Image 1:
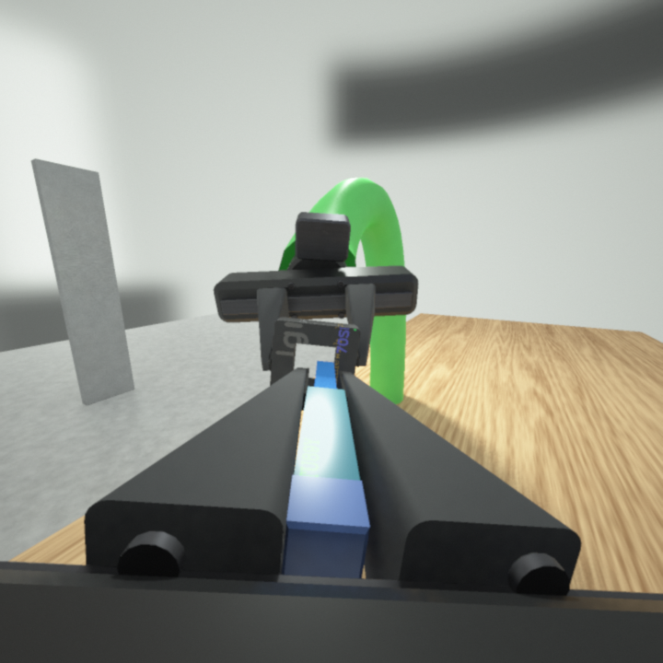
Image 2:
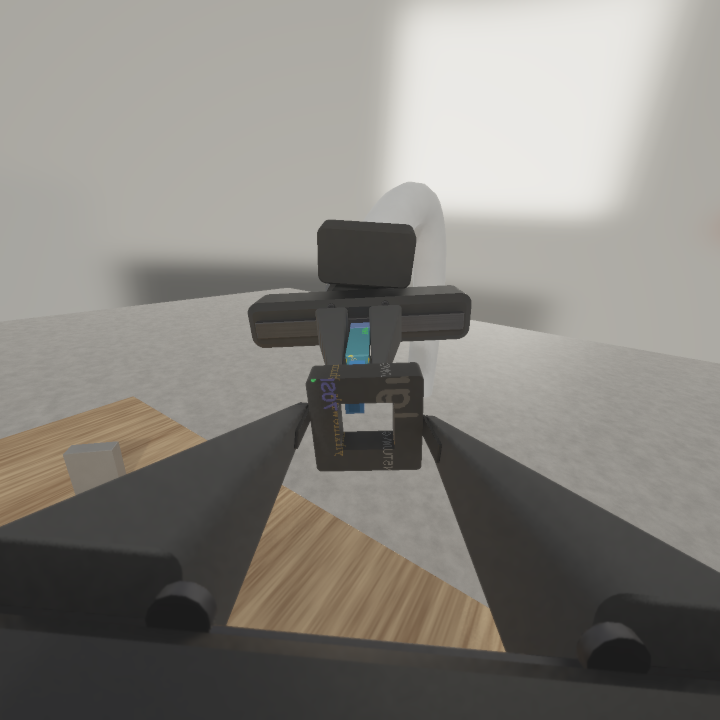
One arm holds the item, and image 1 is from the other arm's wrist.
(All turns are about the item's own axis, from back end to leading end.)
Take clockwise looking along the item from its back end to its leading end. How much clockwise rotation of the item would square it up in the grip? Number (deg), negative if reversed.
9

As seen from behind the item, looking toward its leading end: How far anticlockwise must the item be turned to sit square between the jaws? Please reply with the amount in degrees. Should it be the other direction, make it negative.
-9

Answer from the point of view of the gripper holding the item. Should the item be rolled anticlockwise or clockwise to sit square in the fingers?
Clockwise
